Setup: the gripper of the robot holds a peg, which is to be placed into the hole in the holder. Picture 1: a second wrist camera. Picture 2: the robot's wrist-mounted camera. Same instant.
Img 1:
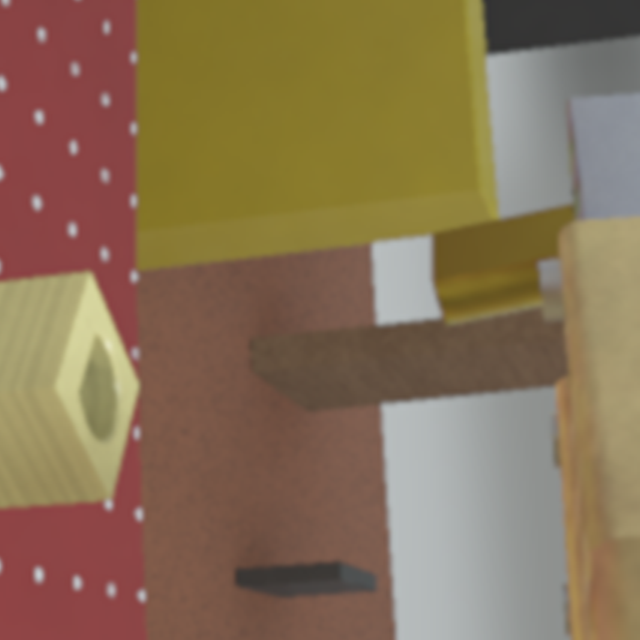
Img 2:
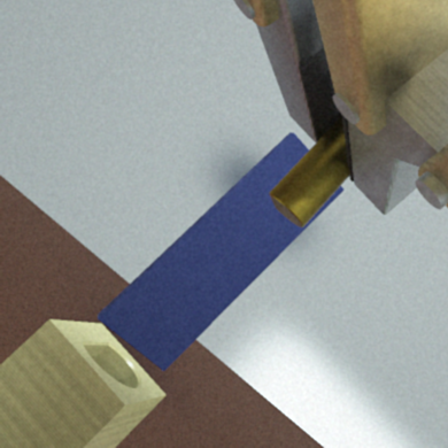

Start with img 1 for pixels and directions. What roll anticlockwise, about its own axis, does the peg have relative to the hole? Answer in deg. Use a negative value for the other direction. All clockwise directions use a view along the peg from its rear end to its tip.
-3
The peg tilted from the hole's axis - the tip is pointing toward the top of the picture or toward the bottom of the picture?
down
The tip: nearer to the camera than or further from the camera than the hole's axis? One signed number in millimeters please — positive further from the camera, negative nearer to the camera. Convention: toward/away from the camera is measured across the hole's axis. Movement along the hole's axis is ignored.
+7
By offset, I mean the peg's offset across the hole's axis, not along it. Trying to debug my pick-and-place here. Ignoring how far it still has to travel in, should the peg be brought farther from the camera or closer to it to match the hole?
Closer
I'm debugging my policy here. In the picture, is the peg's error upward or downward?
Upward
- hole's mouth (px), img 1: [99, 385]
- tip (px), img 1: [437, 278]
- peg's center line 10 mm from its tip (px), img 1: [531, 258]
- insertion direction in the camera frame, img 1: [-0.98, 0.12, 0.13]
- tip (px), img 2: [282, 210]
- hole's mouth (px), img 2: [112, 360]
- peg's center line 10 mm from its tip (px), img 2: [318, 172]
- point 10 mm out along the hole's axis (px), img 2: [161, 311]
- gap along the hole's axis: 36 mm
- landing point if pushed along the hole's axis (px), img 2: [135, 355]
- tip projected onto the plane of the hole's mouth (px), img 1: [116, 314]
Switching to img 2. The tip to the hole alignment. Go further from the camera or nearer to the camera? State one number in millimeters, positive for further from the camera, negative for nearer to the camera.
-10
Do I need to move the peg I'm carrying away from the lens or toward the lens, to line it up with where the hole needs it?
I need to move it toward the lens.
